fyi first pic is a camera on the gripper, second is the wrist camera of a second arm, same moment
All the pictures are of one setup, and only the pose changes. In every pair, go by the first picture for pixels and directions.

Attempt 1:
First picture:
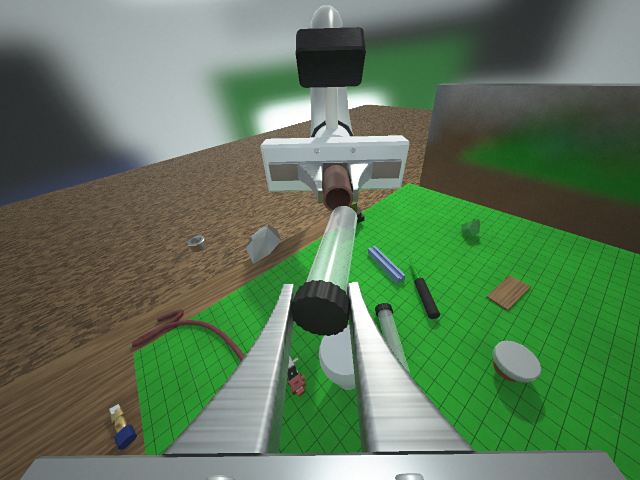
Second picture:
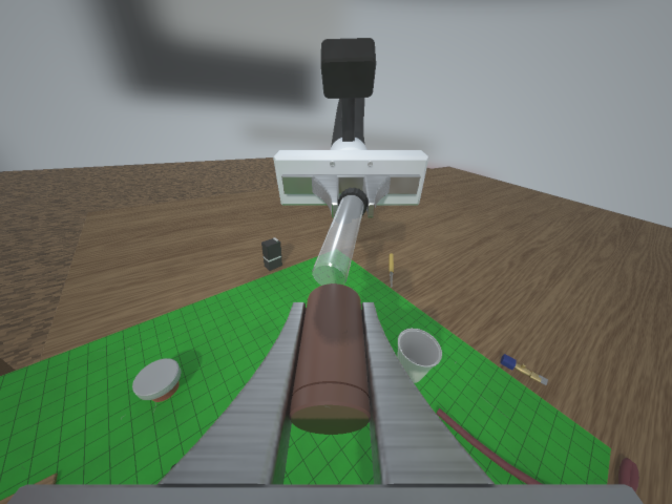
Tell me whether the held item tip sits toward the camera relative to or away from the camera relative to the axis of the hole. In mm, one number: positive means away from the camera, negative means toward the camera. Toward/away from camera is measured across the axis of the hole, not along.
4.0
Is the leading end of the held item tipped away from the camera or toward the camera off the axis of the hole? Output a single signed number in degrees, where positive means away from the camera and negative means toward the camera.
6
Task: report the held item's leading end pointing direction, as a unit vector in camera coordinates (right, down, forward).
[0.19, -0.54, 0.82]
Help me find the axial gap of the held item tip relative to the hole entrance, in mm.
20.1 mm

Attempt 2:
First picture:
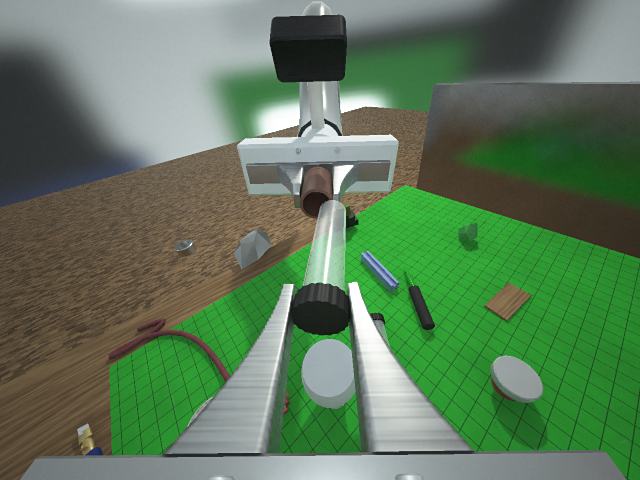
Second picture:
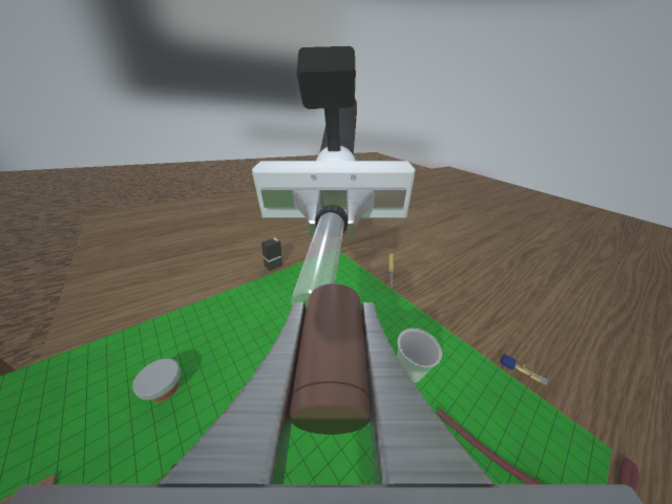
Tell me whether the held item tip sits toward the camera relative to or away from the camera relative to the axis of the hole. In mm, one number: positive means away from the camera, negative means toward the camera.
4.3
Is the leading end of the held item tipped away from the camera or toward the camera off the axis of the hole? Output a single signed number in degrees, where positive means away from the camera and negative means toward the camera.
0
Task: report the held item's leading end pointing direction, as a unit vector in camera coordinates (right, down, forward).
[0.09, -0.60, 0.80]
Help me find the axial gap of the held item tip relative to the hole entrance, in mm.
1.9 mm
